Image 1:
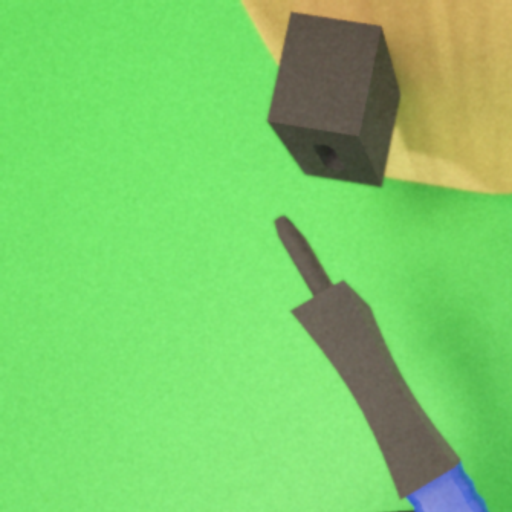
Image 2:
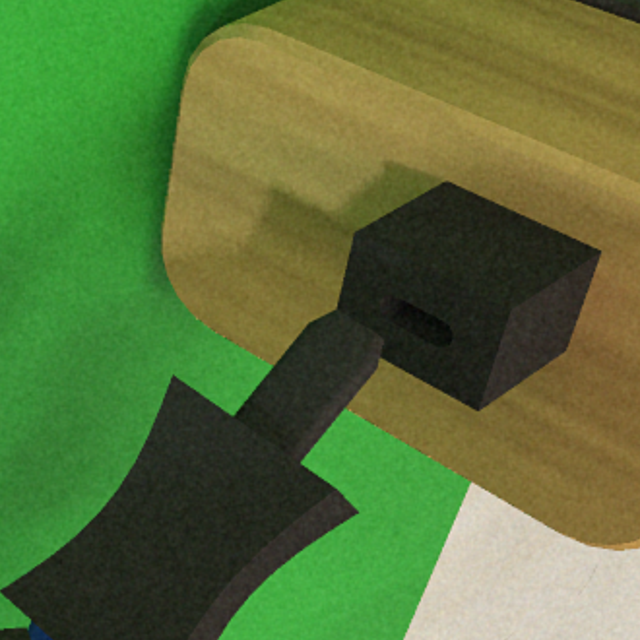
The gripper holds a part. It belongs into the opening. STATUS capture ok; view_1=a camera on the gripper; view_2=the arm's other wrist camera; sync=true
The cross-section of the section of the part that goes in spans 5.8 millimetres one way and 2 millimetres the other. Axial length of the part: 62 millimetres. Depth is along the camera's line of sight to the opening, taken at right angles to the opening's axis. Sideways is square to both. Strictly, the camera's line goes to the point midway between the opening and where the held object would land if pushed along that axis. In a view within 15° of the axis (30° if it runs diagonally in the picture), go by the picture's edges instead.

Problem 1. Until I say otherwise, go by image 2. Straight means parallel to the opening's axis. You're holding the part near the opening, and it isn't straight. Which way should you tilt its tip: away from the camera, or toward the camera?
away

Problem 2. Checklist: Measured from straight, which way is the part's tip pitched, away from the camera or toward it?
The tip is pitched 37° toward the camera.

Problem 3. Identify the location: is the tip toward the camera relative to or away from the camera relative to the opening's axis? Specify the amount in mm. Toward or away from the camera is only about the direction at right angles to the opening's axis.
toward, 3 mm

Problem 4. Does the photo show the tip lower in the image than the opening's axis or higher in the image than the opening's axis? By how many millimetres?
higher, 2 mm

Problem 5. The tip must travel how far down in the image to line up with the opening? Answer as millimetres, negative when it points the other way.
+2
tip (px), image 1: [283, 222]
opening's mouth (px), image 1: [329, 157]
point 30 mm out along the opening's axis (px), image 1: [268, 444]
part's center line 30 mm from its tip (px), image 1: [432, 475]
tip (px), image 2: [359, 324]
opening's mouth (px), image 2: [415, 321]
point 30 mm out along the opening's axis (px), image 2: [131, 498]
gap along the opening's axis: 8 mm
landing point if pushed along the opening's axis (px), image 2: [425, 284]
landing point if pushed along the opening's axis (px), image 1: [299, 152]
